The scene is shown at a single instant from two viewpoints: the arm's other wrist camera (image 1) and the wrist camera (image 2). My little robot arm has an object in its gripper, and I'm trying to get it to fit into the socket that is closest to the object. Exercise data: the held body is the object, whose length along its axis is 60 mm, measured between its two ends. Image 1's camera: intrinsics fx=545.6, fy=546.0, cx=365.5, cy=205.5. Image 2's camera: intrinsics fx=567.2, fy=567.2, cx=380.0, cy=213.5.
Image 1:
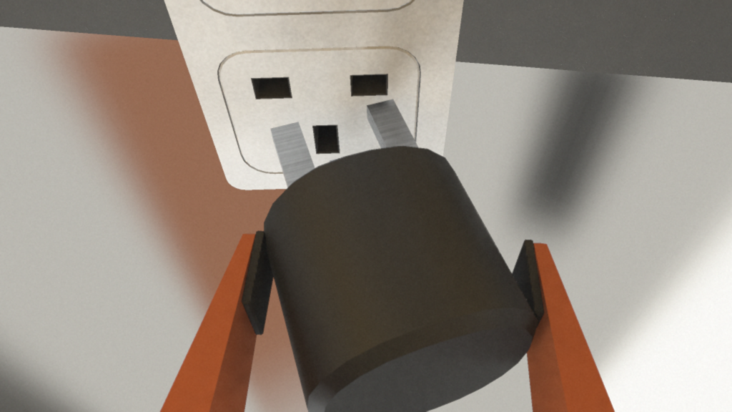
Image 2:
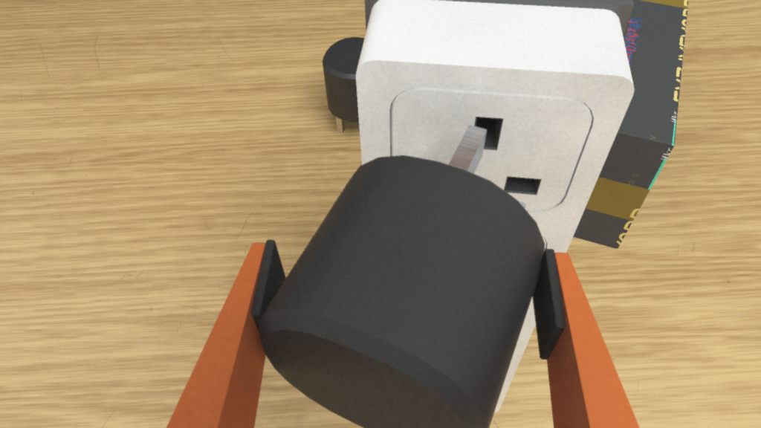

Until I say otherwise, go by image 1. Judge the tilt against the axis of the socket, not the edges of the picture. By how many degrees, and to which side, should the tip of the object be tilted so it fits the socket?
17° to the right

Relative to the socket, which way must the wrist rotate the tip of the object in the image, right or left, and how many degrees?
Right, 17 degrees

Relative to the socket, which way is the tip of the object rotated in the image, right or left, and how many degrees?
Left, 17 degrees

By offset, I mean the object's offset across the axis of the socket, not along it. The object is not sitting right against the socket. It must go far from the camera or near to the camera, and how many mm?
Near to the camera, by 3.7 mm.

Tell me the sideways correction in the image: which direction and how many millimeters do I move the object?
Left, 3.0 mm

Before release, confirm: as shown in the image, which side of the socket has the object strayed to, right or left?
Right

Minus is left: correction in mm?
-3.0 mm
